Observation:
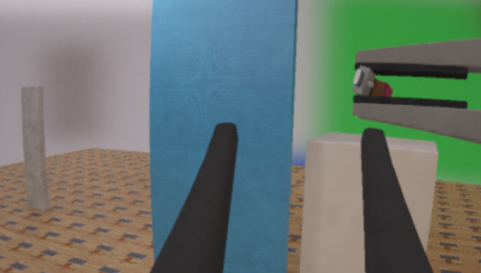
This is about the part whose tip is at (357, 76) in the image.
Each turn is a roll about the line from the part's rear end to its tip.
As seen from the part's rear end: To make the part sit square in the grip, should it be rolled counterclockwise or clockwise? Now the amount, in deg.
Clockwise, 16 degrees
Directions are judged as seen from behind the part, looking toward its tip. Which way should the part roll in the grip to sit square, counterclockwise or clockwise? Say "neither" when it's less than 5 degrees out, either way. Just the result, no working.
Clockwise
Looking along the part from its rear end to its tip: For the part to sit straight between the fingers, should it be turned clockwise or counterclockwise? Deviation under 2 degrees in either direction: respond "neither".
Clockwise
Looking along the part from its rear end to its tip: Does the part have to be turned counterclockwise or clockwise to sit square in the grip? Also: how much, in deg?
Clockwise, 16 degrees
